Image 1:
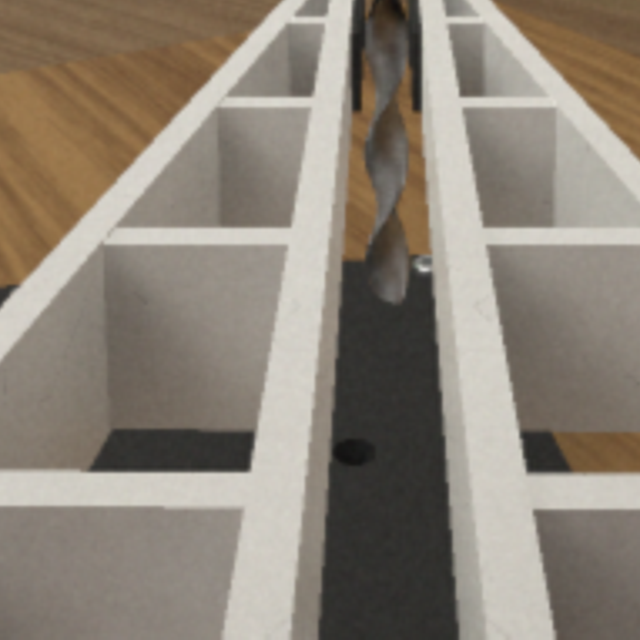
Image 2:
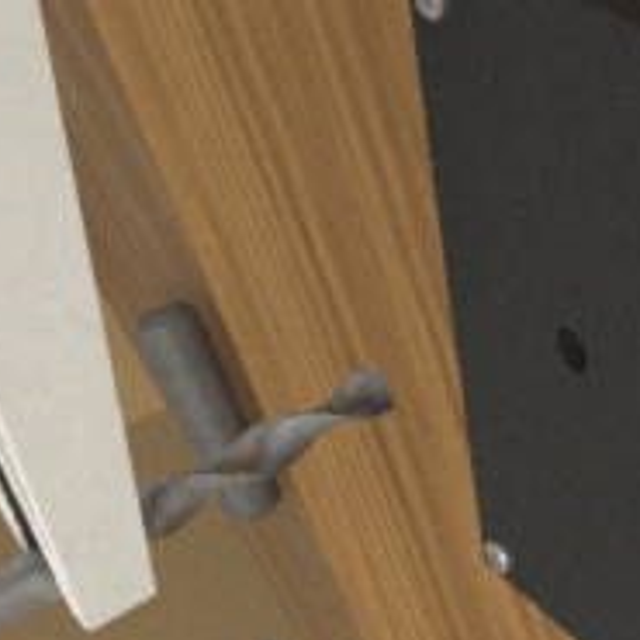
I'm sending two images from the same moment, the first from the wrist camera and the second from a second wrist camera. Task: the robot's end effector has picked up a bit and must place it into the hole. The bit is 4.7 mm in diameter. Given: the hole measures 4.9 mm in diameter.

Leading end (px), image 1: (387, 294)
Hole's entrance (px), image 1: (354, 451)
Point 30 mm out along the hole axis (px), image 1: (355, 191)
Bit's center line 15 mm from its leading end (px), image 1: (386, 155)
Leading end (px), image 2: (382, 386)
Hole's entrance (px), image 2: (571, 350)
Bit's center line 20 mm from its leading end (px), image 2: (203, 485)
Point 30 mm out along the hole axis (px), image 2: (326, 485)
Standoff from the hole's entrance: 21 mm
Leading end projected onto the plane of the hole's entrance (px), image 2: (552, 296)
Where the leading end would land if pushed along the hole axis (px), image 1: (386, 477)

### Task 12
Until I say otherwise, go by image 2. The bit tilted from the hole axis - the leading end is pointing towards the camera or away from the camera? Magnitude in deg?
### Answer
0°

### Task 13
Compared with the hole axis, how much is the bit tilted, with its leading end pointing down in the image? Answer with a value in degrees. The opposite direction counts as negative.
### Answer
-1

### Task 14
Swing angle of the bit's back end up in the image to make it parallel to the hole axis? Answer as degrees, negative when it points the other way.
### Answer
1

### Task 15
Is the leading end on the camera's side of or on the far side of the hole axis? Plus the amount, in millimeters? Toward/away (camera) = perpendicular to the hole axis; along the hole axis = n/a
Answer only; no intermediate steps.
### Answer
1 mm to the camera's side

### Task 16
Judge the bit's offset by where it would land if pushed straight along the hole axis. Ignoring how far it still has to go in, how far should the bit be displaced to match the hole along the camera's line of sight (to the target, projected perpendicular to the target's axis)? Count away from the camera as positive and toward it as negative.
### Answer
+1 mm

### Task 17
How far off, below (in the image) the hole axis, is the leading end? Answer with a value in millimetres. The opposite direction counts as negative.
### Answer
-5

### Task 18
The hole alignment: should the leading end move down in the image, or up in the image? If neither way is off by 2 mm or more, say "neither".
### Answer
Down
